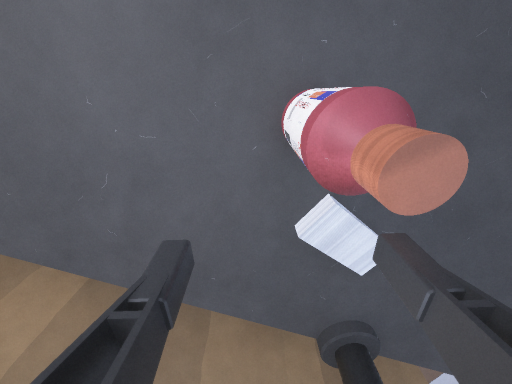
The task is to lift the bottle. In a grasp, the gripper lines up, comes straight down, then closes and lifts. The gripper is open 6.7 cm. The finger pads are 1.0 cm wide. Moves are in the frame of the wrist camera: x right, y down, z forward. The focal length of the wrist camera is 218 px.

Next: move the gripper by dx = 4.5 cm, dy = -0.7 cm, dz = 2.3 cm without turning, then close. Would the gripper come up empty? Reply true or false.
true

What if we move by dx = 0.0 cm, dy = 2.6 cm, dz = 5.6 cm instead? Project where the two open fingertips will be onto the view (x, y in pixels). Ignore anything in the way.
[218, 269] and [325, 265]

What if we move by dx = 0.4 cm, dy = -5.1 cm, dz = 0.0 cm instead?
[204, 113] and [386, 108]

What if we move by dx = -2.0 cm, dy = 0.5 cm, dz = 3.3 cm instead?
[172, 245] and [301, 241]

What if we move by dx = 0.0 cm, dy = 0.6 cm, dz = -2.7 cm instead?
[161, 307] and [433, 298]
